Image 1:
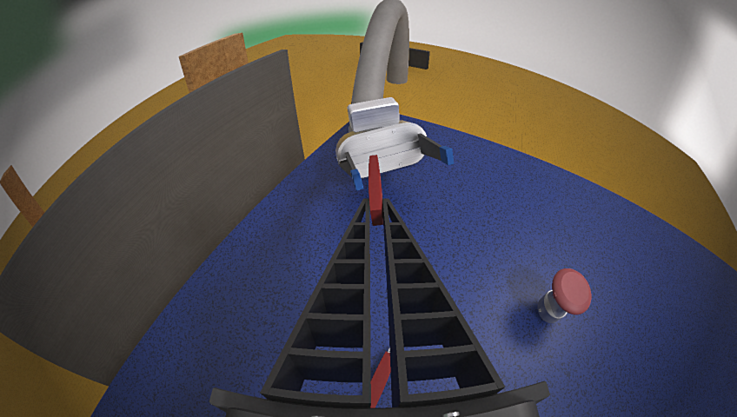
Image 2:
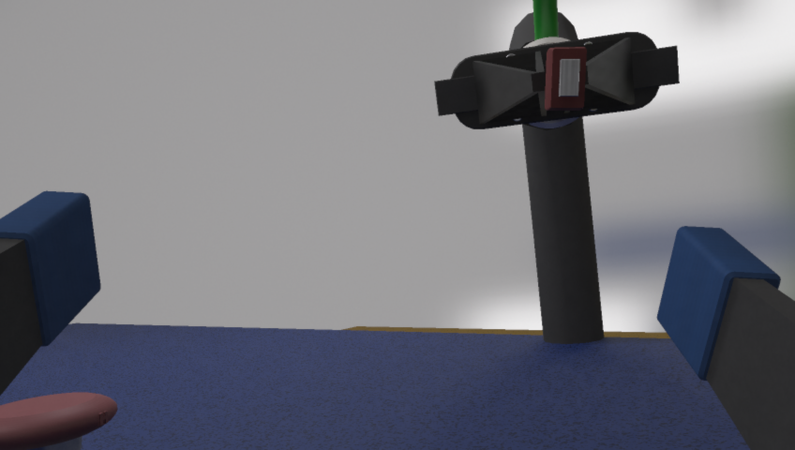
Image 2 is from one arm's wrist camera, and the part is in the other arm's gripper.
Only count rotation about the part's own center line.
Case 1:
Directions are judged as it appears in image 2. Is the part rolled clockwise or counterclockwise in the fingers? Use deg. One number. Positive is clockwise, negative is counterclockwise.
7
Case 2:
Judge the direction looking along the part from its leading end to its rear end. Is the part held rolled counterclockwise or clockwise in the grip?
clockwise
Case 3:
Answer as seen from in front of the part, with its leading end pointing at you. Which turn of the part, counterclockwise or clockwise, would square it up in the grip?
counterclockwise
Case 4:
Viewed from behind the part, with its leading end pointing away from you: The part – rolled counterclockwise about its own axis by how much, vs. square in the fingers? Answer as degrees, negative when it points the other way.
7
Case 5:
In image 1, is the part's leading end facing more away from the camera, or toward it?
away
